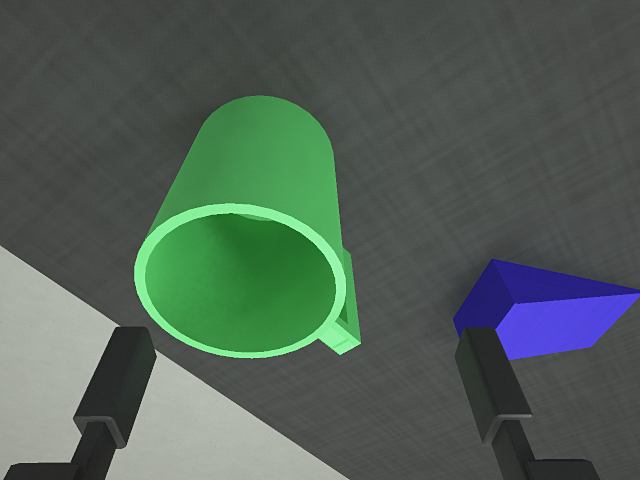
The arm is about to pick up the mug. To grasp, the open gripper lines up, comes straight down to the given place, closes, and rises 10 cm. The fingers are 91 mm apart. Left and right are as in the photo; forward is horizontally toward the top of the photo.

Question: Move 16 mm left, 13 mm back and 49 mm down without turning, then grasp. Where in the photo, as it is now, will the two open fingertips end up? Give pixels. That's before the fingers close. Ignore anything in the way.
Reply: [155, 268] and [380, 270]

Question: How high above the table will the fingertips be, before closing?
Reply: 74 mm

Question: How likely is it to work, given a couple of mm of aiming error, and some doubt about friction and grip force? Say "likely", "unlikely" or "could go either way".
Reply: likely

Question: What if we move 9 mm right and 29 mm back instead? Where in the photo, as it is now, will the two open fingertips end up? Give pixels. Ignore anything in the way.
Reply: [199, 398] and [468, 397]

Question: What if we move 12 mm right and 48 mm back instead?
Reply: [215, 429] and [464, 428]

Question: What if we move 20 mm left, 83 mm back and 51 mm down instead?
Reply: [178, 371] and [359, 371]
